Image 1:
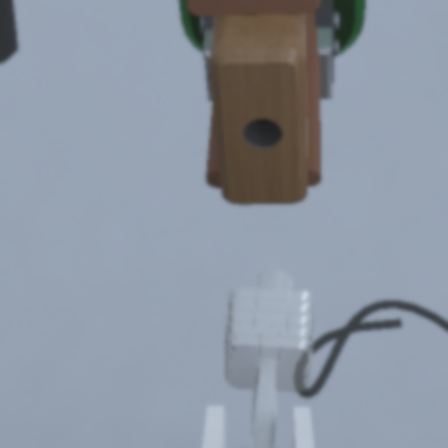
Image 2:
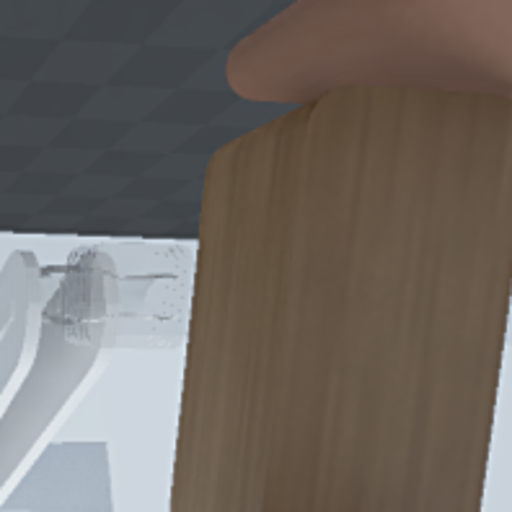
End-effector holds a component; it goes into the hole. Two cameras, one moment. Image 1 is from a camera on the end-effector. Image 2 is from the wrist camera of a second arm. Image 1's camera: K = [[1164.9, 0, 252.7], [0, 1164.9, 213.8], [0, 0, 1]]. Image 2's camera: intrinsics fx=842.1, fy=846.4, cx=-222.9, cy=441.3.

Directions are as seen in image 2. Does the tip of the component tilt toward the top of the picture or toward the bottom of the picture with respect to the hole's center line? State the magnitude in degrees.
6° down
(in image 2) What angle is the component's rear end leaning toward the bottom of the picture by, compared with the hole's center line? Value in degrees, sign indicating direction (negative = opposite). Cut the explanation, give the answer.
-6
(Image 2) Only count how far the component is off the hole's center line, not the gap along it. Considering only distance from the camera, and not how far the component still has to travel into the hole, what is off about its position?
It is too far from the camera
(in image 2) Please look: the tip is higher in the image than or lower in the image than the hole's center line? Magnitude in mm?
8 mm higher
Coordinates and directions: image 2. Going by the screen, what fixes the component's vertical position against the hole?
Bring it lower
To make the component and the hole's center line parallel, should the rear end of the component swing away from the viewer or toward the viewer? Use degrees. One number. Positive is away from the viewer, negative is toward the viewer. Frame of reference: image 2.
1
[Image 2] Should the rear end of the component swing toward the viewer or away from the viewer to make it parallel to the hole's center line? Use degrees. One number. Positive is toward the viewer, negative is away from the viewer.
-1
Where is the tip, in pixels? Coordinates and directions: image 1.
(273, 279)
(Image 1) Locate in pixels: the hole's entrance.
(262, 133)
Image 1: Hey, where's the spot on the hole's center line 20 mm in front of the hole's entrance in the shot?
(259, 209)
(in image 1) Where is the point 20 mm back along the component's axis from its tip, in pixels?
(266, 378)
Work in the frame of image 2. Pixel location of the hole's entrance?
(269, 359)
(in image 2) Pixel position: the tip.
(166, 297)
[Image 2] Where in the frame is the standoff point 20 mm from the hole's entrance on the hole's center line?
(172, 361)
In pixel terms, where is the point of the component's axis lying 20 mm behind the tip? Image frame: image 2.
(103, 295)
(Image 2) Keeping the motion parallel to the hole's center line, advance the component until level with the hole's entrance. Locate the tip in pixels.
(303, 272)
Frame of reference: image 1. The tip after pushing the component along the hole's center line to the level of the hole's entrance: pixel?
(276, 167)
